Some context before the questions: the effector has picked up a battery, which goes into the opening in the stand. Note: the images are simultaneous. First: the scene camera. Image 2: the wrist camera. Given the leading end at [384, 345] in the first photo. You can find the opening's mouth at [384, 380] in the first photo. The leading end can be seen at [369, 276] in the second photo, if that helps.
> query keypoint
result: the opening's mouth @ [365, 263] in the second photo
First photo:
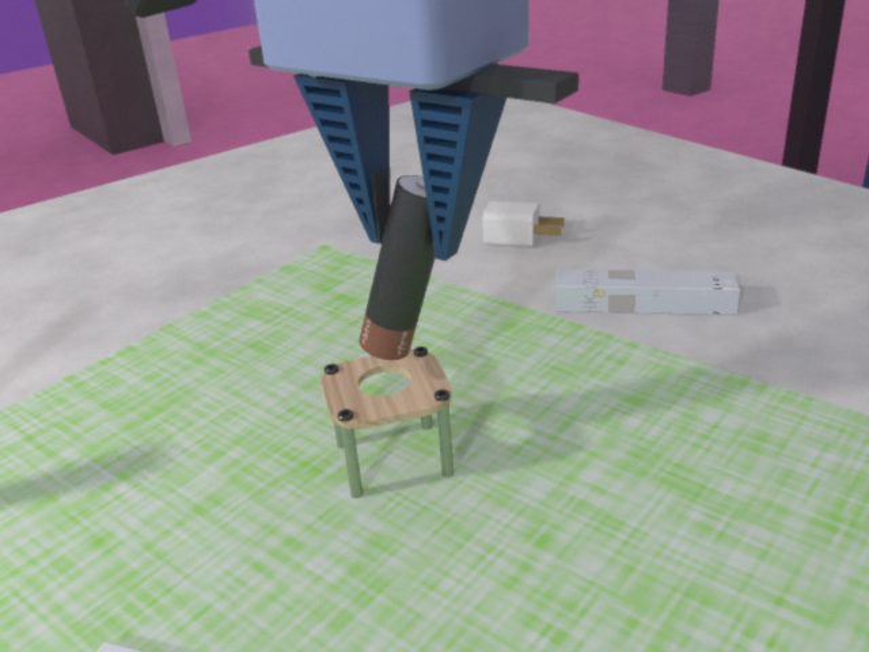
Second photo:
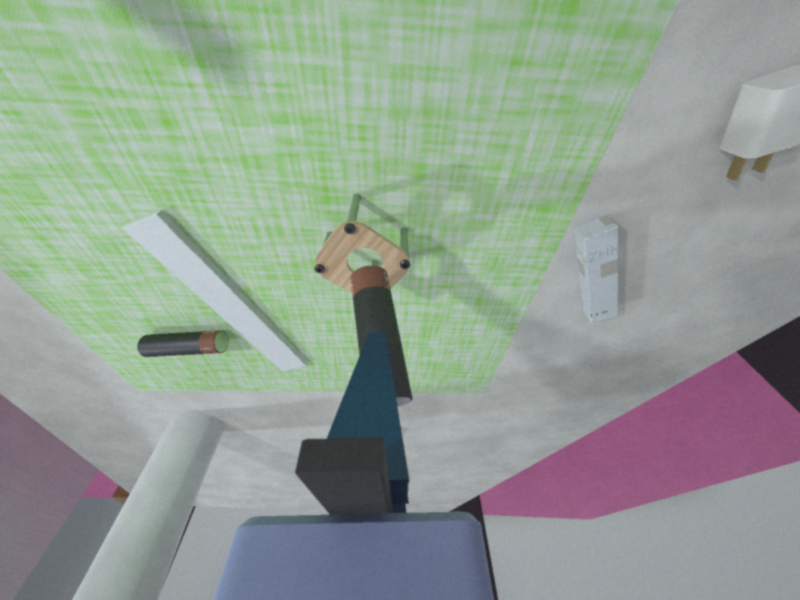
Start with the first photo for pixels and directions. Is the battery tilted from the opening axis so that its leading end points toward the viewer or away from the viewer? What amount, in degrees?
Away, 3°
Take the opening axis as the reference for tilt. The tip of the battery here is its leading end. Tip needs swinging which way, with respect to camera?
Toward the camera.
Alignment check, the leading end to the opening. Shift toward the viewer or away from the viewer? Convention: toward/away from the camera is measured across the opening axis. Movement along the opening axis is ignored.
Toward
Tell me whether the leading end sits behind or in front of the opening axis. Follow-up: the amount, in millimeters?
Behind, 3 mm
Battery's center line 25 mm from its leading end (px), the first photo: [397, 292]
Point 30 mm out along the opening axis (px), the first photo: [377, 316]
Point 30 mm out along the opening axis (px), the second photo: [360, 297]
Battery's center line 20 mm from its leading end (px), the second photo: [373, 307]
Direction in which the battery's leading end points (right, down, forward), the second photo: [-0.19, -0.84, 0.51]
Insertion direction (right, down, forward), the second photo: [-0.02, -0.69, 0.72]
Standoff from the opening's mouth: 14 mm
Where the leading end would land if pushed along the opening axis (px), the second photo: [370, 261]
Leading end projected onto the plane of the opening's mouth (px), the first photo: [387, 375]
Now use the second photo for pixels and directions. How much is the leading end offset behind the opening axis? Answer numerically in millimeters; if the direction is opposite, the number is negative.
-2
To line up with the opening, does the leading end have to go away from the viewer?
Yes
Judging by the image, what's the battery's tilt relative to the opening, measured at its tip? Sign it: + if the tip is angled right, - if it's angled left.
-12°
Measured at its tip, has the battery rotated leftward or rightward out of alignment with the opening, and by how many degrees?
Leftward, 12°
